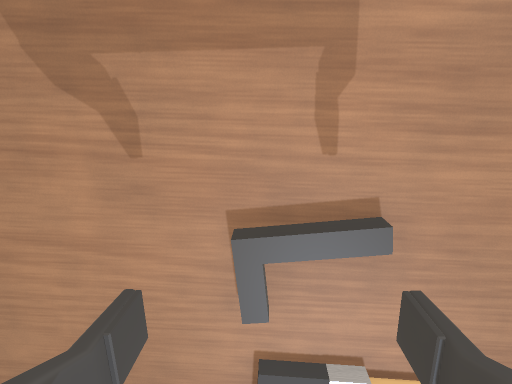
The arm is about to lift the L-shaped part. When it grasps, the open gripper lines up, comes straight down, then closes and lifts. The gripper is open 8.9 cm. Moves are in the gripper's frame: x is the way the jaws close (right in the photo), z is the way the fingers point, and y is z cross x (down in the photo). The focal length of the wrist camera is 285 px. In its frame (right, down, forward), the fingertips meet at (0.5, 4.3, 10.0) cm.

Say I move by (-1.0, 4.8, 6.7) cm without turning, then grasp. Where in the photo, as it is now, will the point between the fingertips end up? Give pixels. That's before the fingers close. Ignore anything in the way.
(253, 307)

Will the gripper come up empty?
No

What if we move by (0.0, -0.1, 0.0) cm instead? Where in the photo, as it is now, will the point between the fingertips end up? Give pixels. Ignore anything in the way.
(269, 312)

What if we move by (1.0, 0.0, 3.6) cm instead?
(291, 262)

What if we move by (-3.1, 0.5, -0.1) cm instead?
(184, 329)
